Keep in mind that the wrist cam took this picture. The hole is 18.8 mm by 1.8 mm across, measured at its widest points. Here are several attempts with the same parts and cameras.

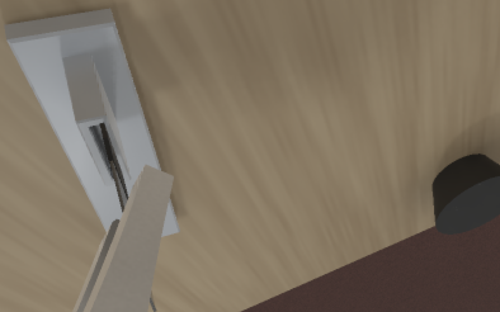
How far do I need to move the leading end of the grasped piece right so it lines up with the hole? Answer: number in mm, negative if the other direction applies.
-1

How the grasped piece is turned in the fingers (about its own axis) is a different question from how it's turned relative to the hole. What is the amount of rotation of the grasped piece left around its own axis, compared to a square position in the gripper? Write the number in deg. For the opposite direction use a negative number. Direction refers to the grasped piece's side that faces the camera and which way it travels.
29

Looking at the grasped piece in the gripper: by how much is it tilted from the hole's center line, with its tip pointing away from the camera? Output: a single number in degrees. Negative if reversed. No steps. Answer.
-2

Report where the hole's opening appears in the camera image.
[106, 154]

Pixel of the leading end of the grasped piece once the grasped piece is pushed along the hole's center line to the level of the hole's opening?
[108, 138]

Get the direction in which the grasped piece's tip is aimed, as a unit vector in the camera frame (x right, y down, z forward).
[-0.38, -0.82, 0.42]

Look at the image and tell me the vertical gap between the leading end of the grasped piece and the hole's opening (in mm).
3 mm

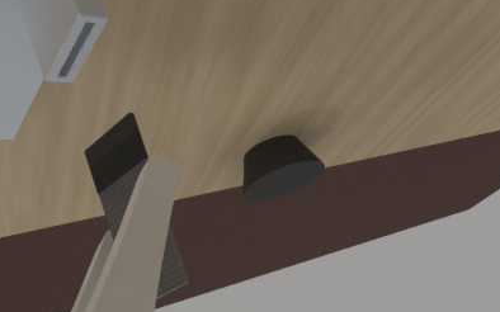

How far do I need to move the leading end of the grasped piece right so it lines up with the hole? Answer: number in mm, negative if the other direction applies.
0

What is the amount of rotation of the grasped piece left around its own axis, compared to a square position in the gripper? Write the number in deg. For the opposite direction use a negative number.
-7

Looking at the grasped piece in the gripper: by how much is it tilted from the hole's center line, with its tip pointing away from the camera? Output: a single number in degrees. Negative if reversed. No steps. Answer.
-5

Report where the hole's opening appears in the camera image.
[76, 51]

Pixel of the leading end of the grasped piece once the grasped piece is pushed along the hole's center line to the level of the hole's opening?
[78, 51]

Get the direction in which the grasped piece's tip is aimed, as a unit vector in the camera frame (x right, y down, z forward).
[-0.35, -0.93, 0.13]

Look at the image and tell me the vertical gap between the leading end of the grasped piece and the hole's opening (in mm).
20 mm

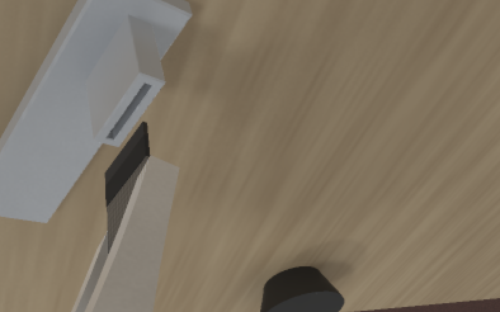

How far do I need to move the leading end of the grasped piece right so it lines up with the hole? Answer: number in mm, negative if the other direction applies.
2

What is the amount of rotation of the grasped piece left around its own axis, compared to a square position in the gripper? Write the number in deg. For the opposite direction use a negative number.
-7

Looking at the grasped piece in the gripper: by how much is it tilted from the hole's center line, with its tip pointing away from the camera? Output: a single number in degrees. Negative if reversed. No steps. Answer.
3

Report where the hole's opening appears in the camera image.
[128, 113]

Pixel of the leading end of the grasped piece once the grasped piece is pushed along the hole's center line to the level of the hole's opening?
[119, 116]

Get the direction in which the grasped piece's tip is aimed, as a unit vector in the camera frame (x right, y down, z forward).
[-0.28, -0.79, 0.55]

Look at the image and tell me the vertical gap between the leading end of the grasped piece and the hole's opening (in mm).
10 mm
